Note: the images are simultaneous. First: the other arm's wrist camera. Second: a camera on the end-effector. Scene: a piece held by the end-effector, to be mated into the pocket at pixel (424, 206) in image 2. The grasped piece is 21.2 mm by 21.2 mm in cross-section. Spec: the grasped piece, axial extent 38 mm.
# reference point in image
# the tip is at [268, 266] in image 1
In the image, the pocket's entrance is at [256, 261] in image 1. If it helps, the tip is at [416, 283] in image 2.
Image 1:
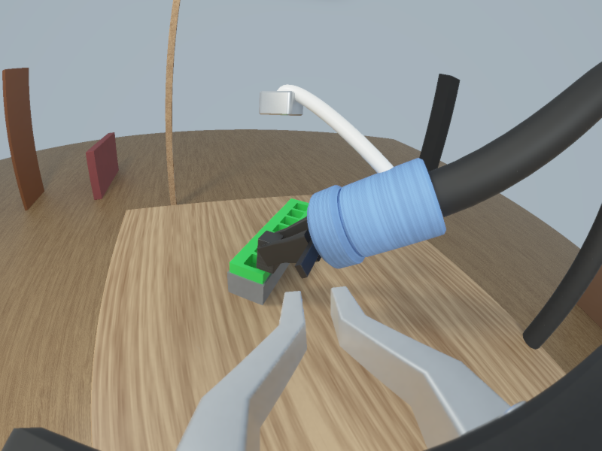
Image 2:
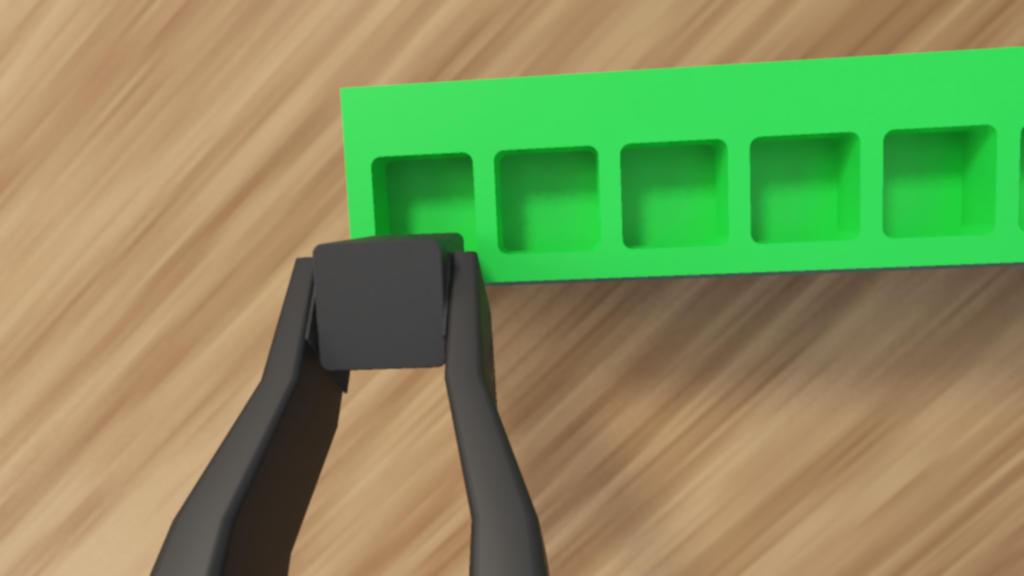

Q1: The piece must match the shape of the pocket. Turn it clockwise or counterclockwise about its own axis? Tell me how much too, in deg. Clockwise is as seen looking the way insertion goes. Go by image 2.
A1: Counterclockwise, 0.3°
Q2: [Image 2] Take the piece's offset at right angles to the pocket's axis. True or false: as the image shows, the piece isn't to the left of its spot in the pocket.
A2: False
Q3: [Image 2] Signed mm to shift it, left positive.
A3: -1.4 mm
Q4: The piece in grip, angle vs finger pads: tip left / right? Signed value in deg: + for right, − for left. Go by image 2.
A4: -2.5
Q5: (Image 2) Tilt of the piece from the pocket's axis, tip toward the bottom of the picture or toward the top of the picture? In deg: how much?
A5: 0.0°
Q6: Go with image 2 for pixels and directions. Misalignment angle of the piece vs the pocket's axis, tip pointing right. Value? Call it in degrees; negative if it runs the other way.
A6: -2.5
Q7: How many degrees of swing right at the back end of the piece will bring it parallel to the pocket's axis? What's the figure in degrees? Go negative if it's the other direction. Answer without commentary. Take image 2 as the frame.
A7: -2.5
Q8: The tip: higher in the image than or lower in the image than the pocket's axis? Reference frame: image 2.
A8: Lower
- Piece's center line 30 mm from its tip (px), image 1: [270, 243]
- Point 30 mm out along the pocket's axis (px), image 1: [256, 240]
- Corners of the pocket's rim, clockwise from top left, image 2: [370, 157], [472, 151], [477, 255], [376, 259]
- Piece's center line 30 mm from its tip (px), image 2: [389, 300]
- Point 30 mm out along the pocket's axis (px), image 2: [390, 205]
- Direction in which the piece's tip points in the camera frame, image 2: [0.03, -0.11, 0.99]
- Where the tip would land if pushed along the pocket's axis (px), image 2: [418, 282]
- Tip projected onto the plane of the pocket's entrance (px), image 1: [268, 267]
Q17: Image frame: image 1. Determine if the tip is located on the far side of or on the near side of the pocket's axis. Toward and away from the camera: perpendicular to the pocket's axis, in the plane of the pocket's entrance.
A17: Near side
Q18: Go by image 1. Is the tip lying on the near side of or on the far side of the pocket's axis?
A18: Near side
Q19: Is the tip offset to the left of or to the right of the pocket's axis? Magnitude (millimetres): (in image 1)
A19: Right, 14.1 mm
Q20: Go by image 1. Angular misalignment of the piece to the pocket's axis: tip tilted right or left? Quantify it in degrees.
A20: Left, 1.1°
